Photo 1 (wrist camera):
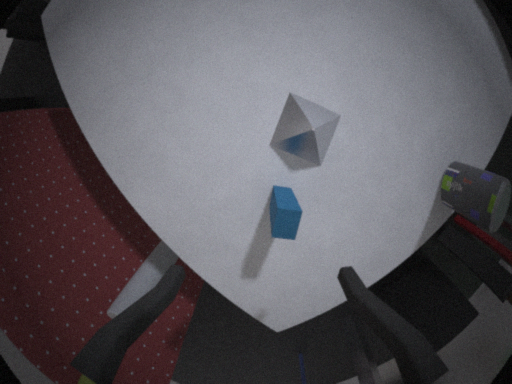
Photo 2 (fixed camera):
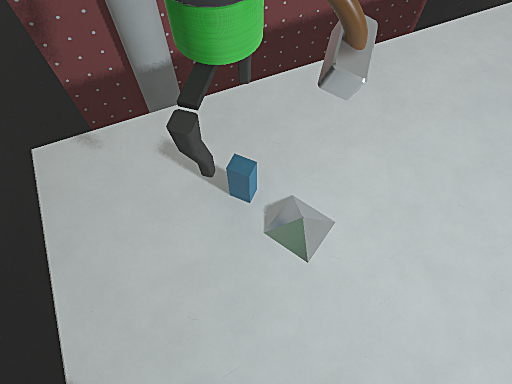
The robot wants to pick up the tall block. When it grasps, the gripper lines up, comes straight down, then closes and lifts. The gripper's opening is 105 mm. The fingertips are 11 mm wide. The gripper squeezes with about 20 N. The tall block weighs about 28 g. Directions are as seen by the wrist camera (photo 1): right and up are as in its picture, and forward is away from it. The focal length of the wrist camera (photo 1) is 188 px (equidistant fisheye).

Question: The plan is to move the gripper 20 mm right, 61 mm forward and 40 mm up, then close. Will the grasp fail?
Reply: No
